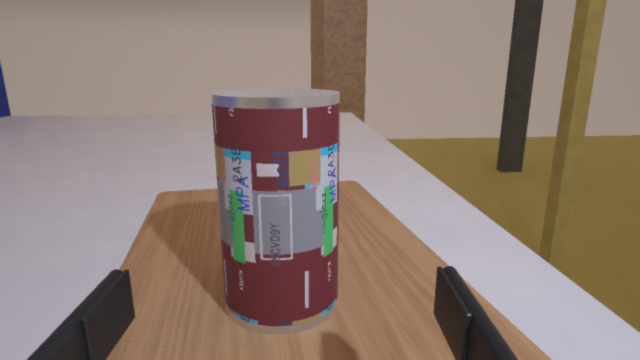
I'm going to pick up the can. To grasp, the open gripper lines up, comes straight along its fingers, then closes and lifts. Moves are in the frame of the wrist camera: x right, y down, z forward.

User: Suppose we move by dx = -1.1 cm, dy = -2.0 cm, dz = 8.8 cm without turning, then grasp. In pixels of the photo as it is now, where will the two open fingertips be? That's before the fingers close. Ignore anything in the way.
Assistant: (183, 214) and (373, 212)

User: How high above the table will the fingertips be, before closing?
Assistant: 5.7 cm

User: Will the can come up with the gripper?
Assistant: Yes.
